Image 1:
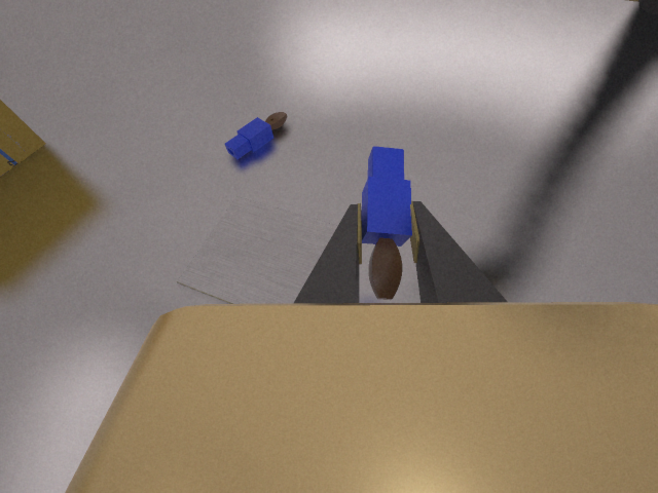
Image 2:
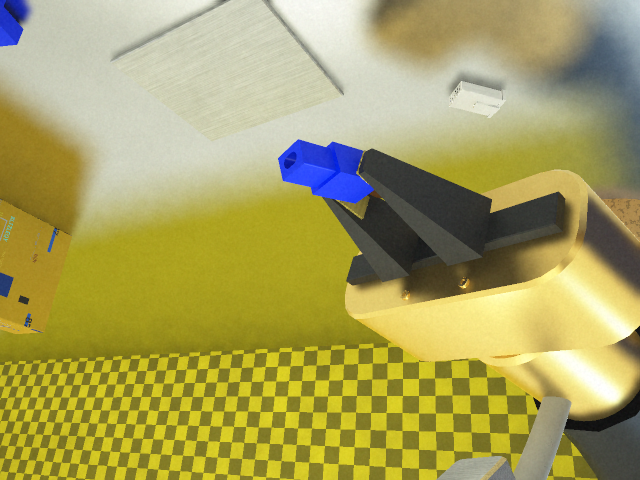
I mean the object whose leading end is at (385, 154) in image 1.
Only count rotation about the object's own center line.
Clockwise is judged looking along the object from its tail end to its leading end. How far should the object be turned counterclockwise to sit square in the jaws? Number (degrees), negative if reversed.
13
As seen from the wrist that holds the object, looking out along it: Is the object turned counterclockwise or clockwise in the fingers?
clockwise
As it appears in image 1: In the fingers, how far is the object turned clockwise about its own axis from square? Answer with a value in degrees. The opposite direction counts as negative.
13
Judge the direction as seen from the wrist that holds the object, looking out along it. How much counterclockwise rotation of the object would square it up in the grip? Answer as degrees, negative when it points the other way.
13
